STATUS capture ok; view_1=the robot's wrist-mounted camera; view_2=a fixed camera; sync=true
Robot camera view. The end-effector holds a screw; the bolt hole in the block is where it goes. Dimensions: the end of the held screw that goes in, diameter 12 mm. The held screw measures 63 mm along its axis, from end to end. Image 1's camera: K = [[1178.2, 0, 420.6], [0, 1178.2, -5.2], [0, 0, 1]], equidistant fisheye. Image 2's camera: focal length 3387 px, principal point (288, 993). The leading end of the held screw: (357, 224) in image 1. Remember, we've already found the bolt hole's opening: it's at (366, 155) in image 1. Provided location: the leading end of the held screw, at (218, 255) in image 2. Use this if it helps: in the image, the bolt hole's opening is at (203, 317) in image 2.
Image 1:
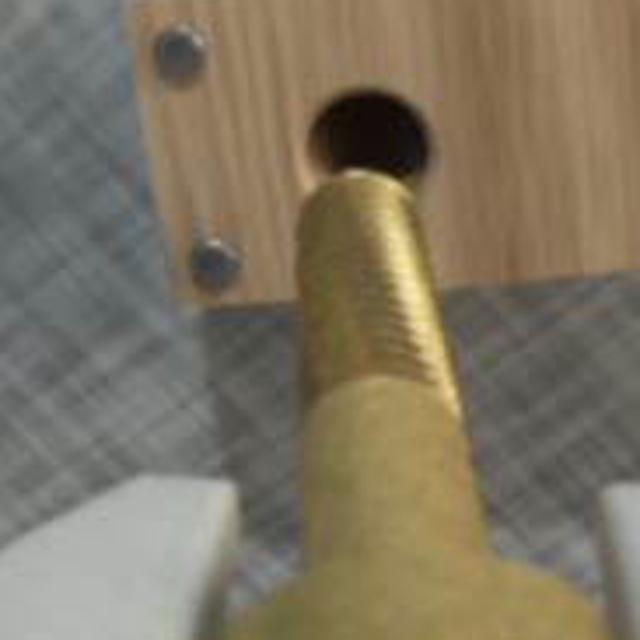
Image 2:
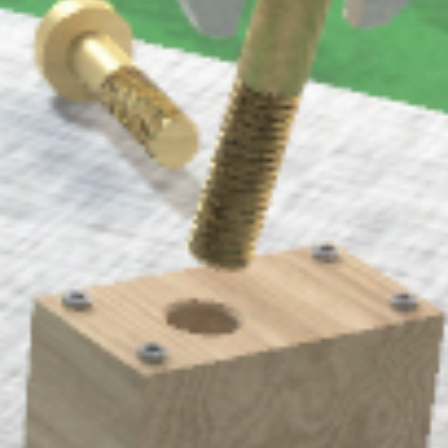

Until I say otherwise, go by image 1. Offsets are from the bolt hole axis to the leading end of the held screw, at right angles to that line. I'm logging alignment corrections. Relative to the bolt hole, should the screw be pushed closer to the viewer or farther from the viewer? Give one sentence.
It should be pushed closer to the viewer.
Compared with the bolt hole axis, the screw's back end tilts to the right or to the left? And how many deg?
9° right
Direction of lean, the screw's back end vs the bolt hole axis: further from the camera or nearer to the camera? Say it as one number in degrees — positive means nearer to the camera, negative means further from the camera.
-6
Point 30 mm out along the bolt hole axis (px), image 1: (338, 268)
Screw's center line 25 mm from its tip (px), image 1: (373, 381)
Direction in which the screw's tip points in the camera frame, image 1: [-0.10, -0.30, 0.95]
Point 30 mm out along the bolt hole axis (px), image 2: (219, 152)
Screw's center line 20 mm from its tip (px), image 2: (249, 149)
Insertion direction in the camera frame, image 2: [-0.10, 0.82, 0.57]
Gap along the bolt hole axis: 1.3 cm
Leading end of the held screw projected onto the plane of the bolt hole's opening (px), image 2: (211, 323)
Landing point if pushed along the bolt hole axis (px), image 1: (367, 181)
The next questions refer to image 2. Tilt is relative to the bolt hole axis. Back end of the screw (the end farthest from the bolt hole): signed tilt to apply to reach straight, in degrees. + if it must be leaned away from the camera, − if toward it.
3°
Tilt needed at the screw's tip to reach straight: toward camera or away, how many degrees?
Toward, 3°
